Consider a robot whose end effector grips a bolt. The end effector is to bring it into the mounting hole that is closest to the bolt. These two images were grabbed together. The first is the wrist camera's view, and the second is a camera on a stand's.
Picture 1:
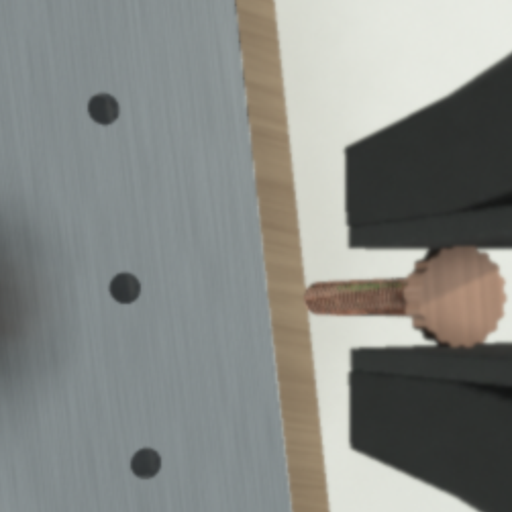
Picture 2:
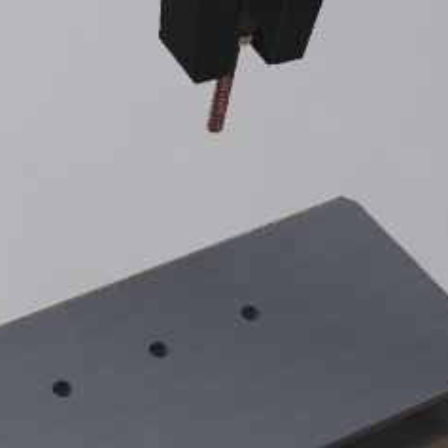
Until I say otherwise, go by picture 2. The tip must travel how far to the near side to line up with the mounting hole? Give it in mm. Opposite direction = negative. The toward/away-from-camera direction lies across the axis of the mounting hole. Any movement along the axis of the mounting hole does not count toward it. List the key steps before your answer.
Picture 2: tip at [214, 128], mounting hole at [158, 350]
Picture 1: tip at [318, 298], mounting hole at [125, 288]
Let g be the gap along the axis, d the offset away from picture 2's camera, and s the offset to the right in picture 2
s ≈ 2.1 mm
In picture 2 it looks 54.8 mm out along the axis: 0.67 g + 0.75 d = 54.8
In picture 1 it looks 2.3 mm across the axis (down is positive): 0.64 d + 0.77 s = 2.3
Solving: g = 80.6 mm, d = 1.1 mm
Answer: 1.1

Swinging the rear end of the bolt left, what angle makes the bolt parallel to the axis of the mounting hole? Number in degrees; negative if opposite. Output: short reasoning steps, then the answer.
Tip at [214, 128]
10 mm back along its center line: [221, 97]
If it were straight, that would be at [221, 97]
The difference has a component of 0.0 px left
At about 4.26 px/mm, that's 0.0 / 4.26 = 0.0 mm
Its rear end leans asin(0.0 / 10) = 0° that way
Answer: 0

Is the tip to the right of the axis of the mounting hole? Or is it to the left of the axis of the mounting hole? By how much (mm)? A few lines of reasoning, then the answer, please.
Tip at [214, 128], mounting hole at [158, 350]
Gap along the axis ≈ 81.1 mm
Pushed straight in, it lands at [167, 348]
Its miss has a component of 7.7 px right
Scale that way ≈ 3.7 px/mm
Offset = 7.7 / 3.7 = 2.1 mm
Answer: 2.1 mm right
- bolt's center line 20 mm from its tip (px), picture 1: [401, 297]
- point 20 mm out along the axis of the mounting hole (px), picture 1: [160, 286]
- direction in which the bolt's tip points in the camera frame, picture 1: [-0.49, -0.02, 0.87]
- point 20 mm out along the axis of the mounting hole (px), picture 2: [169, 300]
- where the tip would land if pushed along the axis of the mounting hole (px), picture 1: [123, 301]

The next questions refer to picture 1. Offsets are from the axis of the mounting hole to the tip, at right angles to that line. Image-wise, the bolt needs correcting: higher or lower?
Higher

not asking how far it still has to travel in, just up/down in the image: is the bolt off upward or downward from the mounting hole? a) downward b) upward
a
